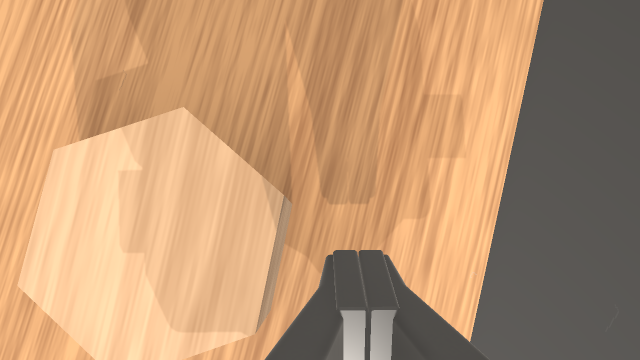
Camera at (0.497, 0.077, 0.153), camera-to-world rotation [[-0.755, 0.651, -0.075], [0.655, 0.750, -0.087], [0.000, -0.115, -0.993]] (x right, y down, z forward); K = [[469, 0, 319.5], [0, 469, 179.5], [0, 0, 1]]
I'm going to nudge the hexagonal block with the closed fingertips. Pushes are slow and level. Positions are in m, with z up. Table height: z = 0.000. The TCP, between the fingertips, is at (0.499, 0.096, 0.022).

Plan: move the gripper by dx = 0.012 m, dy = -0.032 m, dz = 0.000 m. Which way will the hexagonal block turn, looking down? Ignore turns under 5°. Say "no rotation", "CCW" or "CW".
CCW

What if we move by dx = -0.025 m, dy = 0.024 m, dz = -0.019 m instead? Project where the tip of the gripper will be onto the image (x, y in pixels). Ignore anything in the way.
(464, 291)

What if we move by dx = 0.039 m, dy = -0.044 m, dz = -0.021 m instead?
(169, 259)

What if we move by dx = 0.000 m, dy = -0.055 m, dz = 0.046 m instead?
(179, 93)
